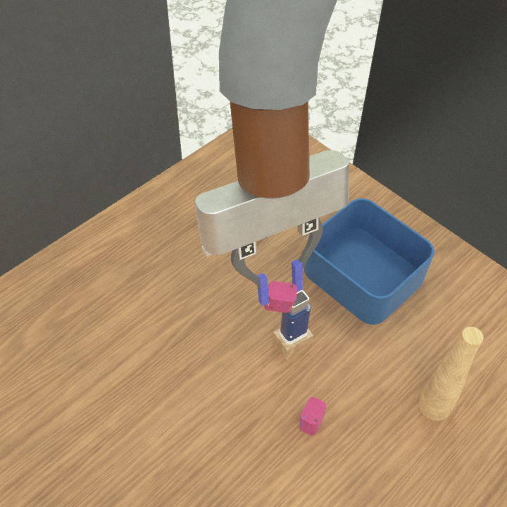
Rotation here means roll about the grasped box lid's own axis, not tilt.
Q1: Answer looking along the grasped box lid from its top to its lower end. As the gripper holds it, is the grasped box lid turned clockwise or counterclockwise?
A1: Clockwise
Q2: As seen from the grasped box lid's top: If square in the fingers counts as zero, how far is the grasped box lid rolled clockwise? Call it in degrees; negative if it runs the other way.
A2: 31
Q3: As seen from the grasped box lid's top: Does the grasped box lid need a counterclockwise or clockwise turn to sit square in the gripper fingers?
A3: Counterclockwise
